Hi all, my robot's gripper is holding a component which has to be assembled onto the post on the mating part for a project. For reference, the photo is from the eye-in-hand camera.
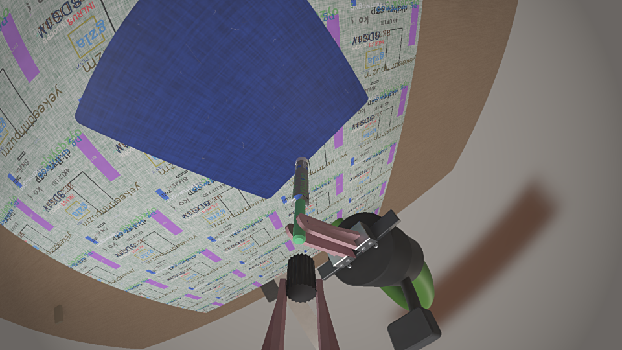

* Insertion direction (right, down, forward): [-0.02, -0.41, 0.91]
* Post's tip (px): (299, 241)
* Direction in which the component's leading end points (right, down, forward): [-0.04, -0.36, 0.93]
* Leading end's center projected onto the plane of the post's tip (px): (301, 241)
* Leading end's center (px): (301, 263)
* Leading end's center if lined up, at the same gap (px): (298, 262)
